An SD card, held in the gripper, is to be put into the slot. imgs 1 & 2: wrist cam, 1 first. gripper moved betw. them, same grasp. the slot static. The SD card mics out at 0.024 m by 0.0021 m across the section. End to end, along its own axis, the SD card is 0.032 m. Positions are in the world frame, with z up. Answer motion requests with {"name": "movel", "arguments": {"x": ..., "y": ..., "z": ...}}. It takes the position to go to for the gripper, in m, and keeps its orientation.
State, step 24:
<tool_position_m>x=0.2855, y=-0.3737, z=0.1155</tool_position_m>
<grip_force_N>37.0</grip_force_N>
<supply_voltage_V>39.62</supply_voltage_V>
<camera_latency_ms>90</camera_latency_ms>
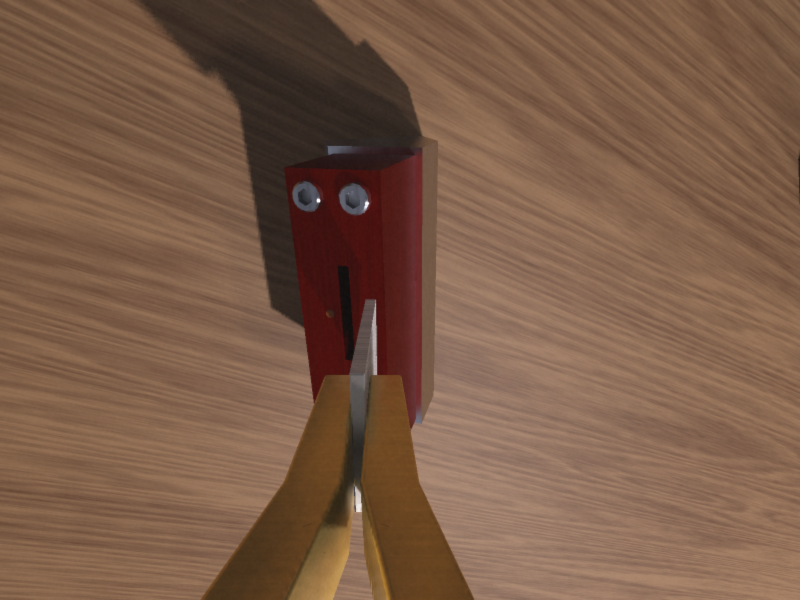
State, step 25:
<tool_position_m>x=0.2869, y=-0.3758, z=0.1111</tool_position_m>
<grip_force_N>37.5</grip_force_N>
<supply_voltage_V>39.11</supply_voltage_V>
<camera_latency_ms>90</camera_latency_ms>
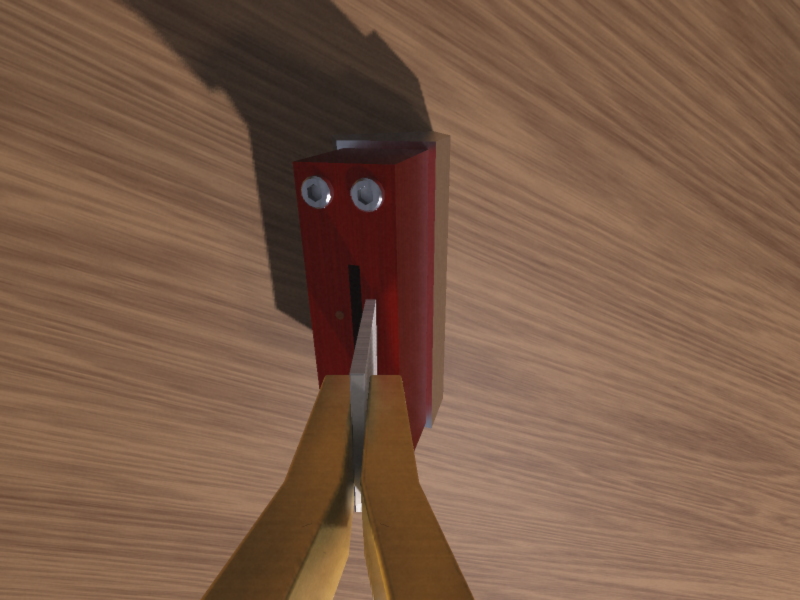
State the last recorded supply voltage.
39.11 V
